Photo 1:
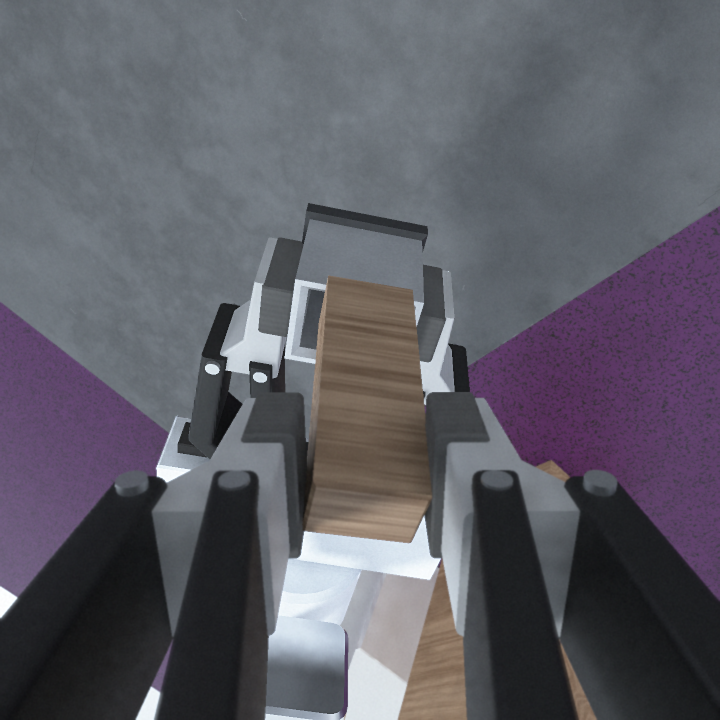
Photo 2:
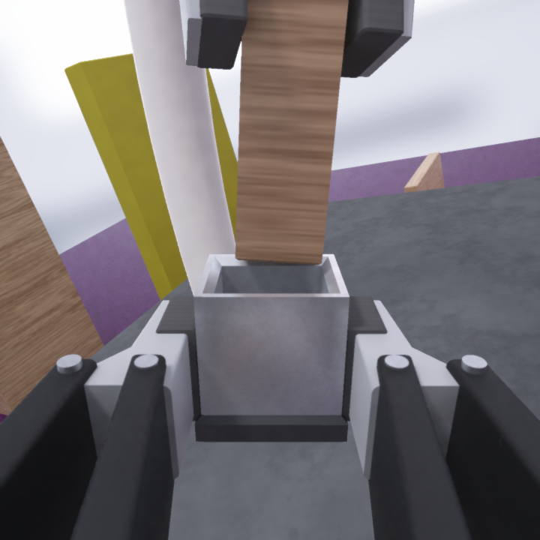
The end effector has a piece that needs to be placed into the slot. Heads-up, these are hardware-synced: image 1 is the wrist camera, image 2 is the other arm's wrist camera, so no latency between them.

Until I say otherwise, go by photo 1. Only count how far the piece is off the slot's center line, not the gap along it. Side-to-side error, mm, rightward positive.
2.9 mm

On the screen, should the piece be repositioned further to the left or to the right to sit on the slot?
It should be repositioned further to the left.

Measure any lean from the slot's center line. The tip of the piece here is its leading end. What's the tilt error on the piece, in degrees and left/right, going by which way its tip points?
3° left

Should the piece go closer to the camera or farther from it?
Farther

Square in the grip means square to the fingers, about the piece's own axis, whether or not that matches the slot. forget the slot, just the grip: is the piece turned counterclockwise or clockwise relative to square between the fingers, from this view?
clockwise

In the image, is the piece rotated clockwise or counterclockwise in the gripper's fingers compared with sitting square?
clockwise

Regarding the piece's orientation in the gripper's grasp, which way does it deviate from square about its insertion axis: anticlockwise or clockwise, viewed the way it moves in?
Clockwise
